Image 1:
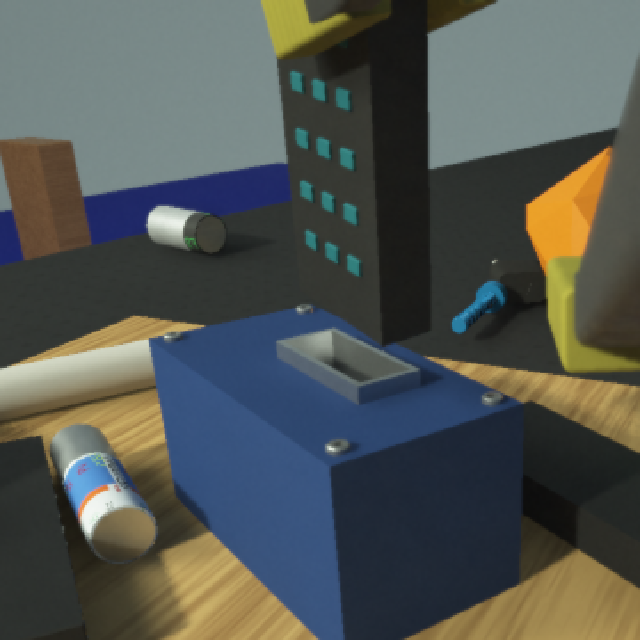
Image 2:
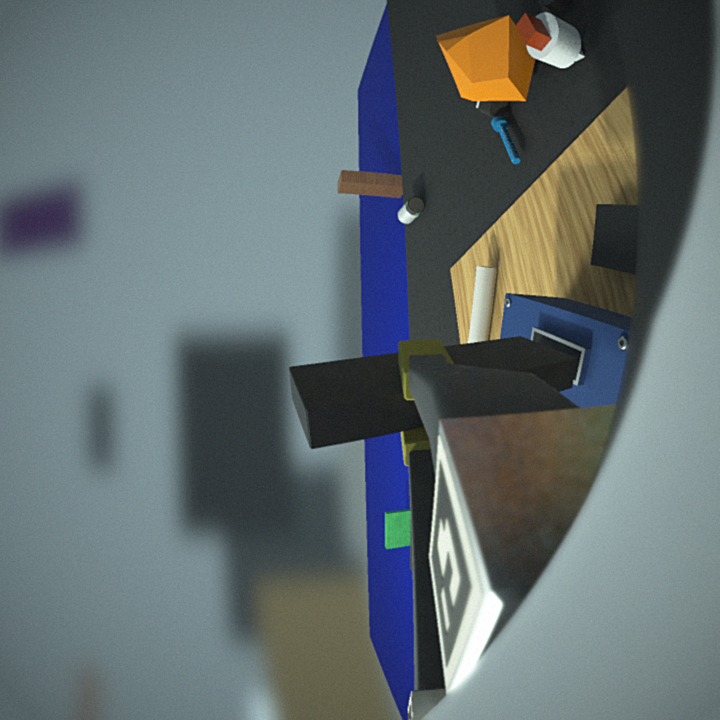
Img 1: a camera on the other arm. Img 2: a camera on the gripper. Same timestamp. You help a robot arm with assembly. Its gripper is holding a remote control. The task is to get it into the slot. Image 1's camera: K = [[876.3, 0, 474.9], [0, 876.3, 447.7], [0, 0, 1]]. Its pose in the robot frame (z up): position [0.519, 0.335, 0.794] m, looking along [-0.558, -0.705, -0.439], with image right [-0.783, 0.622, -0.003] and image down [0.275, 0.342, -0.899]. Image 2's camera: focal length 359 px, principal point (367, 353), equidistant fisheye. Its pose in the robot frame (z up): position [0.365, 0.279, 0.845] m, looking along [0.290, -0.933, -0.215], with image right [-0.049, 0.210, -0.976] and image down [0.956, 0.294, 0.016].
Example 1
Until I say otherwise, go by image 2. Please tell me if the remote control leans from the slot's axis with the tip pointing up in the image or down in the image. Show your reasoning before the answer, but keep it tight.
Tip at (545, 360)
50 mm back along its center line: (461, 376)
If it were straight, that would be at (454, 363)
The difference has a component of 13.3 px down in the image
At about 2.45 px/mm, that's 13.3 / 2.45 = 5.4 mm
Its back end leans asin(5.4 / 50) = 6° that way, so its tip points up in the image
Answer: Up

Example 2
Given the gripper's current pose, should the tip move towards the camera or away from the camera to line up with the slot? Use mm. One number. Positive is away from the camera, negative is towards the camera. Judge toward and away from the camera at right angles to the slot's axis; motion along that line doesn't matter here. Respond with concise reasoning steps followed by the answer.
Image 2: tip at (545, 360), slot at (553, 354)
Image 1: tip at (363, 311), slot at (344, 354)
Let g be the gap along the axis, d the offset away from image 2's camera, and s the offset downward in image 2
s ≈ 2.8 mm
In image 2 it looks 4.0 mm out along the axis: 0.74 g + 0.67 d - 0.01 s = 4.0
In image 1 it looks 5.4 mm across the axis (right is positive): -0.74 d - 0.67 s = 5.4
Solving: g = 14.3 mm, d = -9.8 mm
Answer: 9.8

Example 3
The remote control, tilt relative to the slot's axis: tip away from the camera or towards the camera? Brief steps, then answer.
If it were straight, the remote control would be seen about 49° from end-on
It's seen about 44° from end-on
Its back end leans 49 - 44 = 5° towards the camera, so its tip points away from the camera
Answer: Away

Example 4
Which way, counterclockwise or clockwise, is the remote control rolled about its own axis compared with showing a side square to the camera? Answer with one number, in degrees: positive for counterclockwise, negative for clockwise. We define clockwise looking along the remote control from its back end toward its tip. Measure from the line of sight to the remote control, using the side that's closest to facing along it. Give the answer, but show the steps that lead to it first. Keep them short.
Across its tip, its midline runs from (544, 372) to (547, 347)
Square to the camera, that would run from (548, 373) to (543, 346)
So it's rolled about 26° clockwise
Answer: -26
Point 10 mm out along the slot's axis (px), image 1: (342, 318)
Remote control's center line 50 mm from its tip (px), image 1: (351, 101)
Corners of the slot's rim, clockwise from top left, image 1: (284, 341), (331, 330), (410, 369), (360, 382)
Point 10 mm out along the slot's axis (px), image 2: (539, 354)
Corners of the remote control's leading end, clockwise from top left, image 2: (521, 337), (577, 358), (572, 386), (519, 361)
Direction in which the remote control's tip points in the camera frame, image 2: [0.94, -0.12, 0.31]
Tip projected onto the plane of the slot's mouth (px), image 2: (566, 359)
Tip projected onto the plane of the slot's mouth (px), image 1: (366, 365)

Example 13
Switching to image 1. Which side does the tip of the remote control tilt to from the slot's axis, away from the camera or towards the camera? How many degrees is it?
Away, 8 deg

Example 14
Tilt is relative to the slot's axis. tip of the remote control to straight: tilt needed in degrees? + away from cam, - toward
-8°
